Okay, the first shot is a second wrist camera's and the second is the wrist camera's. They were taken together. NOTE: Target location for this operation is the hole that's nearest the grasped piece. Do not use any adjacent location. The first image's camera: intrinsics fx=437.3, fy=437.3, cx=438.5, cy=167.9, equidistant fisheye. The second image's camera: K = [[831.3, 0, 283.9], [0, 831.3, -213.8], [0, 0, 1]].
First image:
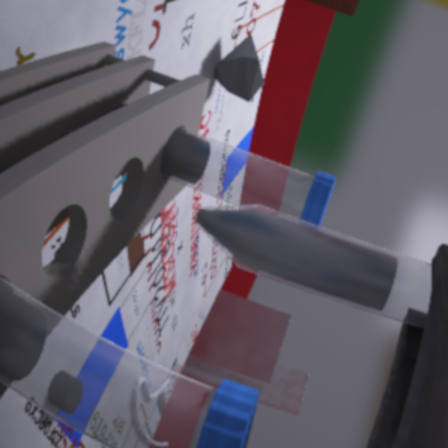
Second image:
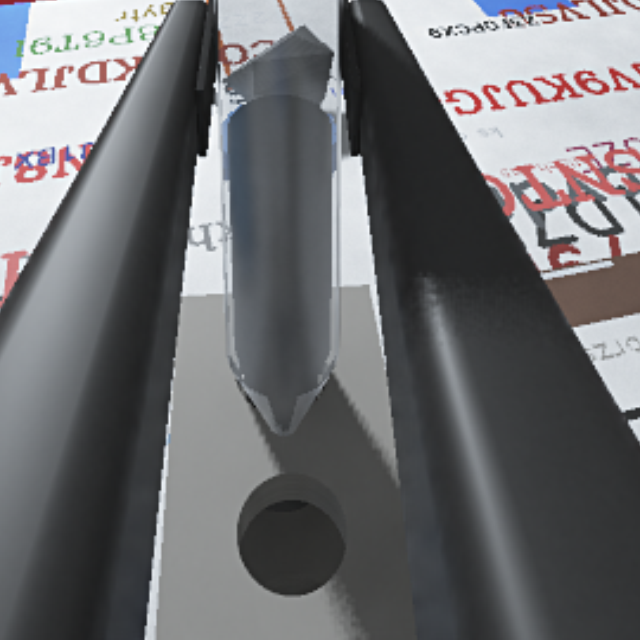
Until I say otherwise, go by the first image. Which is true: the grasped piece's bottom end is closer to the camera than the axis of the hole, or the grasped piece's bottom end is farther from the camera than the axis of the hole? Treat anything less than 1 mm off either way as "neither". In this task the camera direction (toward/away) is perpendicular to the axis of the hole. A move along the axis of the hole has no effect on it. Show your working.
The first image: leading end at (196, 214), hole at (127, 189)
The second image: leading end at (283, 422), hole at (291, 530)
Let g be the gap along the axis, d the offset away from the first image's camera, and s the offset downward in the first image
s ≈ -1.2 mm
In the first image it looks 24.0 mm out along the axis: 0.89 g + 0.45 d = 24.0
In the second image it looks -1.3 mm across the axis (right is positive): 0.55 d + 0.84 s = -1.3
Solving: g = 27.2 mm, d = -0.5 mm
Answer: neither
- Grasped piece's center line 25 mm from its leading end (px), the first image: (268, 243)
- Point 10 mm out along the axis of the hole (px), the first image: (151, 199)
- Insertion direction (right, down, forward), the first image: [-0.92, -0.33, -0.19]
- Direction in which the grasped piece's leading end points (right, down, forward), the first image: [-0.92, -0.34, -0.18]
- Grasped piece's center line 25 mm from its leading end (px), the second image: (282, 315)
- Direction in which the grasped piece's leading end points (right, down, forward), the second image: [0.01, 0.97, 0.25]
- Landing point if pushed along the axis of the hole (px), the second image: (285, 529)
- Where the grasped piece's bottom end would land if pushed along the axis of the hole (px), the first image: (127, 185)

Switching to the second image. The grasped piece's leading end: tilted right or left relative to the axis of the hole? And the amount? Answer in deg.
0°
